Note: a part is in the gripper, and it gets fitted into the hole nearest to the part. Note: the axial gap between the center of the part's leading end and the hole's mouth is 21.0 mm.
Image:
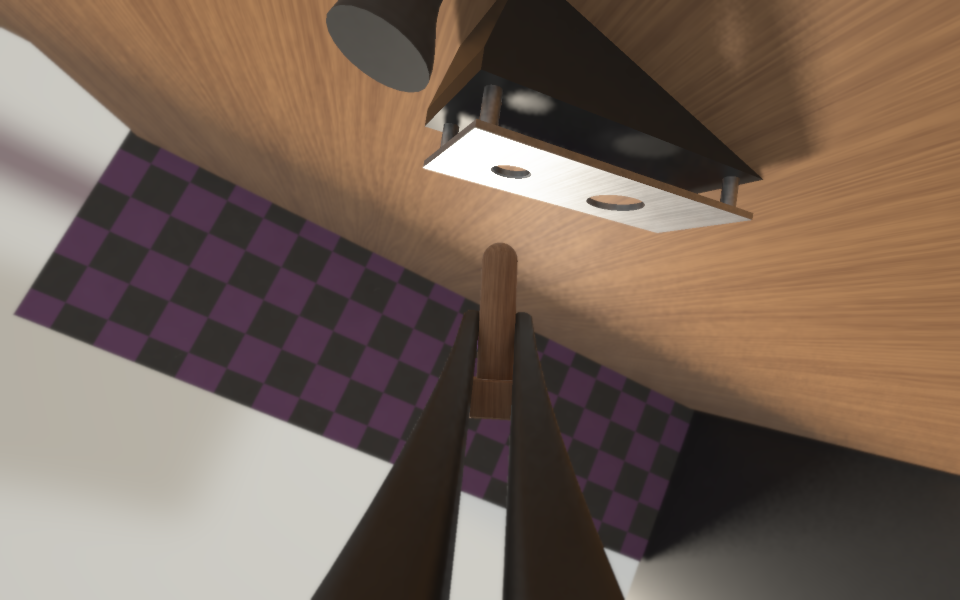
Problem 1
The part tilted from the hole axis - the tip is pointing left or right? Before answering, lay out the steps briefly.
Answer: Tip at (500, 243)
50 mm back along its center line: (493, 408)
If it were straight, that would be at (476, 404)
The difference has a component of 16.8 px right
At about 3.33 px/mm, that's 16.8 / 3.33 = 5.0 mm
Its tail end leans asin(5.0 / 50) = 6° that way, so its tip points left
=> left

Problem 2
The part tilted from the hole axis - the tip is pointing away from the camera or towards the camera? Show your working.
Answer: If it were straight, the part would be seen about 81° from end-on
It's seen about 76° from end-on
Its tail end leans 81 - 76 = 5° towards the camera, so its tip points away from the camera
=> away

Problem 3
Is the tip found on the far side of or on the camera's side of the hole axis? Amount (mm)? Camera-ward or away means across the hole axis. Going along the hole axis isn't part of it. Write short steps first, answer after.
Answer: Tip at (500, 243), hole at (510, 172)
Gap along the axis ≈ 21.0 mm
Pushed straight in, it lands at (510, 177)
Its miss has a component of 5.0 px away from the camera
Scale that way ≈ 1.01 px/mm
Offset = 5.0 / 1.01 = 5.0 mm
=> 5.0 mm to the far side

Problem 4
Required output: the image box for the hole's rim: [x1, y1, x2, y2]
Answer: [492, 165, 529, 178]

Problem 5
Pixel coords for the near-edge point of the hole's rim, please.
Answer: (511, 166)

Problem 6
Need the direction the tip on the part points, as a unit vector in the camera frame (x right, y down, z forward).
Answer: [0.05, -0.99, 0.13]

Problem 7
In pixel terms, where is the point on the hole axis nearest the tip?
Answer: (500, 240)
